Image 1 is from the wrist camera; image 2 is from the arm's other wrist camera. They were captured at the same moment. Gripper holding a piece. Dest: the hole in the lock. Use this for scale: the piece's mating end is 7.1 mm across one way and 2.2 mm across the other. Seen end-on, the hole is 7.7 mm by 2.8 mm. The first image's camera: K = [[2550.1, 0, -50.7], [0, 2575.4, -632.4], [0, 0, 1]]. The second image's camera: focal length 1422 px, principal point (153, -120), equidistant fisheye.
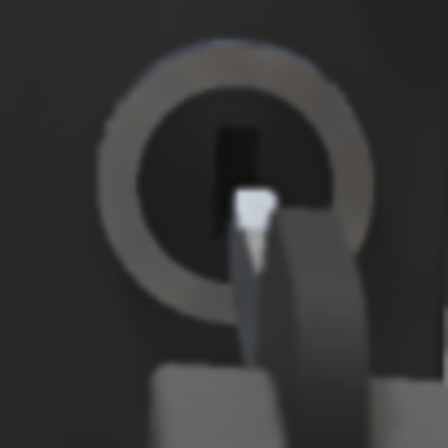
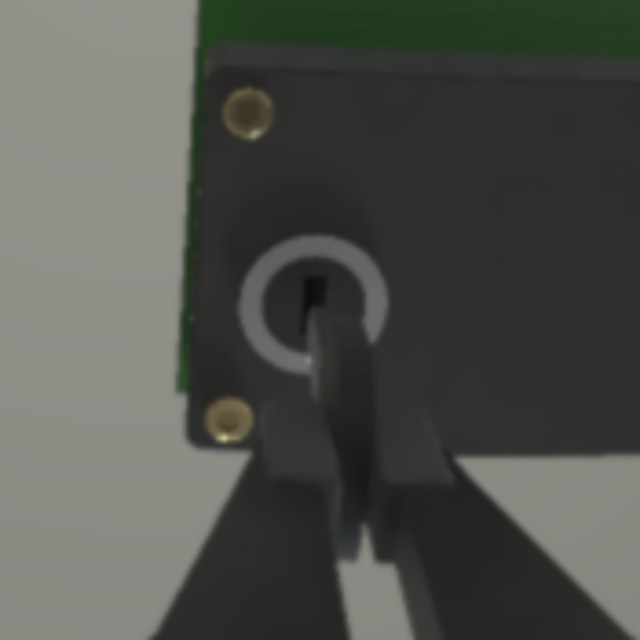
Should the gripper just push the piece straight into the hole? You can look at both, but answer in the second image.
Yes. It's lined up and straight, so push it straight in.
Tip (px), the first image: (248, 226)
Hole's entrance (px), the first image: (235, 184)
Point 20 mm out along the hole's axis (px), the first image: (260, 294)
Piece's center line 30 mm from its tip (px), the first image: (295, 424)
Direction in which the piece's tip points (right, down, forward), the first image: [0.04, 0.00, 1.00]
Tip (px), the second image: (316, 328)
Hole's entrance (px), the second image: (313, 305)
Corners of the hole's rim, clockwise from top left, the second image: (304, 275), (327, 276), (322, 335), (300, 334)
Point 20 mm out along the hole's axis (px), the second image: (325, 358)
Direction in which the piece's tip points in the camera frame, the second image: [0.04, 0.00, 1.00]
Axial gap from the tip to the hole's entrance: 8.7 mm
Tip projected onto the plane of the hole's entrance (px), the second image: (311, 306)
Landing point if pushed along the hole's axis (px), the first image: (238, 182)
